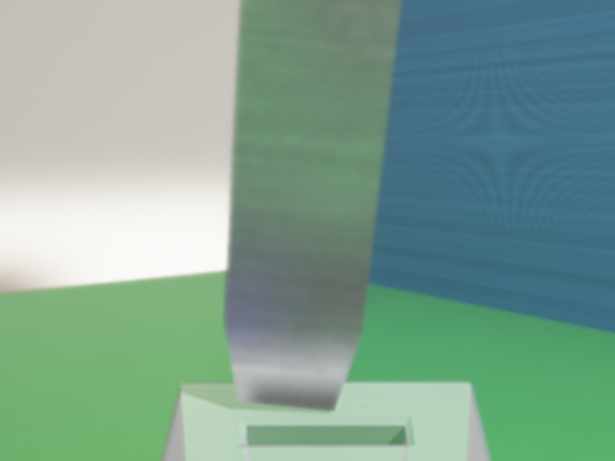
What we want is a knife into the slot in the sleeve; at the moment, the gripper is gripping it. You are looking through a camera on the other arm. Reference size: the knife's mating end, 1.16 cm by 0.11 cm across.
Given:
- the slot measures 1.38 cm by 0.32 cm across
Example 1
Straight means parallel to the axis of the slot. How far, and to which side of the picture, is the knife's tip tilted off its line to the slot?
5° to the left

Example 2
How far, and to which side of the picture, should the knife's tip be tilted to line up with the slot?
5° to the right

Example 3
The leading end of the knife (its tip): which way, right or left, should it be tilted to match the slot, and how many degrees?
Right, 5°

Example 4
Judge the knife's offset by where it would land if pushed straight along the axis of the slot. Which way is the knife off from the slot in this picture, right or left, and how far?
Left, 3.4 mm

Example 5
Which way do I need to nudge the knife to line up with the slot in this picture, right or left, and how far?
Right, 3.4 mm

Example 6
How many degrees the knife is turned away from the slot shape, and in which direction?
2° clockwise

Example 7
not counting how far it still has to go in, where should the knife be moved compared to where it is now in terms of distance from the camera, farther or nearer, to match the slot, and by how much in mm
nearer, 3.0 mm
